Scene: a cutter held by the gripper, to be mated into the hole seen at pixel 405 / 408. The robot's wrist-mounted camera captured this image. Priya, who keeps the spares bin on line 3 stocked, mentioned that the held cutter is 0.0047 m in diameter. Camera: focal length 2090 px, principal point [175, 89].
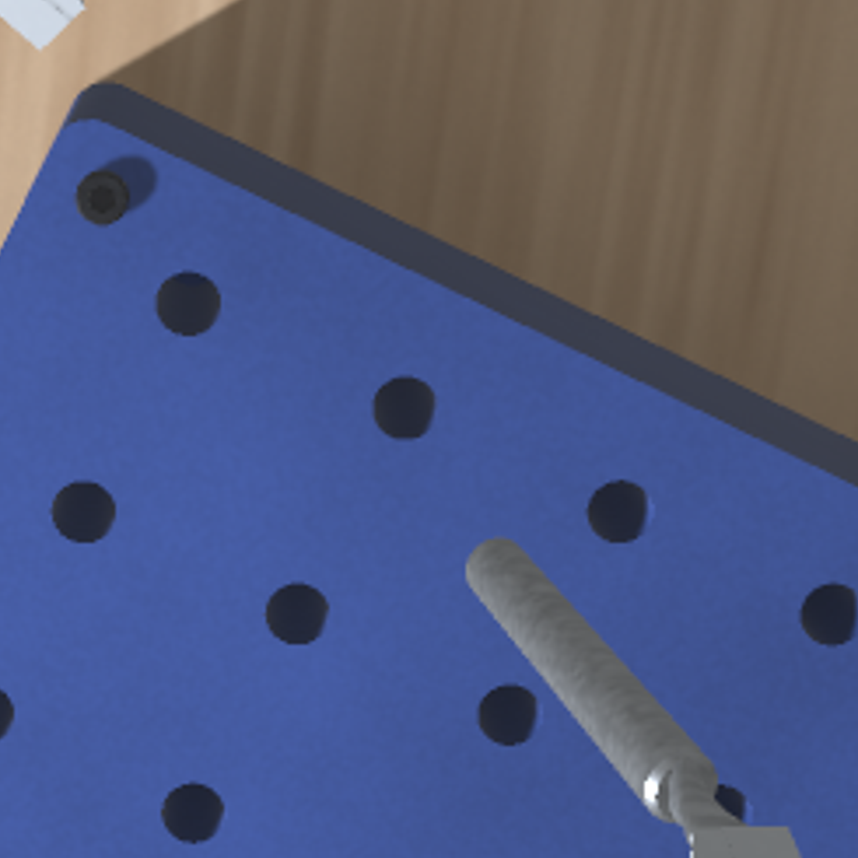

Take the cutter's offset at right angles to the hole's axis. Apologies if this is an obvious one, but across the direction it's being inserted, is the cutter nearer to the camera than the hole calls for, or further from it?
further
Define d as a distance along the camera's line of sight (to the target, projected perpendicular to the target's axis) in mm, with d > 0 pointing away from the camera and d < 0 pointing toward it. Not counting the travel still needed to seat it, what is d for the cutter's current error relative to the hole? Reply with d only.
8.2
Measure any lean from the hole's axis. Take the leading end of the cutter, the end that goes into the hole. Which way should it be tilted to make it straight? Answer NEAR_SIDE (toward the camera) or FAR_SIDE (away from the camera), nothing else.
FAR_SIDE
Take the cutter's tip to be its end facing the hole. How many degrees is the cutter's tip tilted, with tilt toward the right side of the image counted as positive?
-12°
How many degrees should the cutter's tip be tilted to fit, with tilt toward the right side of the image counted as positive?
12°
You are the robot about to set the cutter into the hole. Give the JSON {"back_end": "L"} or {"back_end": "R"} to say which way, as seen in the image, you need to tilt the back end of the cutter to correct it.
{"back_end": "L"}
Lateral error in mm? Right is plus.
3.0 mm
